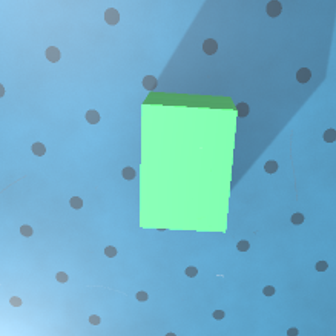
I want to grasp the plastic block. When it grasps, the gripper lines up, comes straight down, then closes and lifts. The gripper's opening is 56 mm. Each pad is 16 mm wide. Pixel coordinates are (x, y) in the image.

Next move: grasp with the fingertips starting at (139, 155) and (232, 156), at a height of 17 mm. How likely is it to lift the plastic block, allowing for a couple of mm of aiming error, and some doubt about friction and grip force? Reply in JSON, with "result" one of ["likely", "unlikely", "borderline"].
{"result": "likely"}
